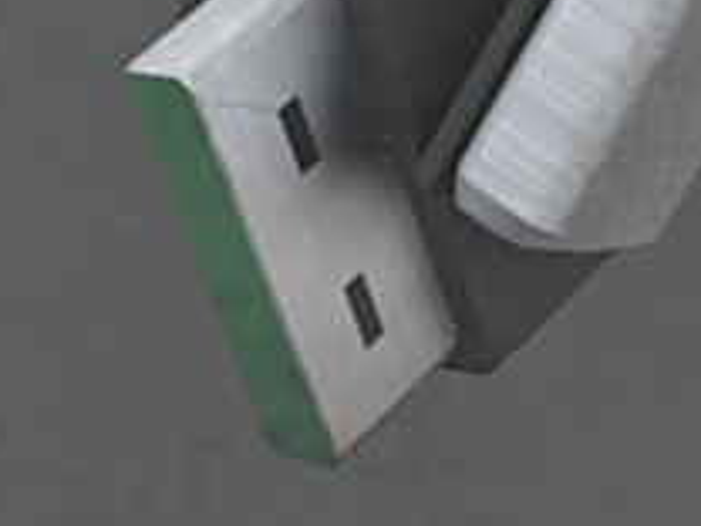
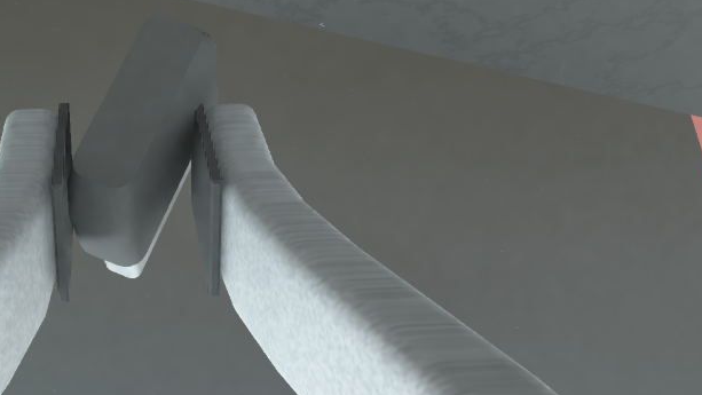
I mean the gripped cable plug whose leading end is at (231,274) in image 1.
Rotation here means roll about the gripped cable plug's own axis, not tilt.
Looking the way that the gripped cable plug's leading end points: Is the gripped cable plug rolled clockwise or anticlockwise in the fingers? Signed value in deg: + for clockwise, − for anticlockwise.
27
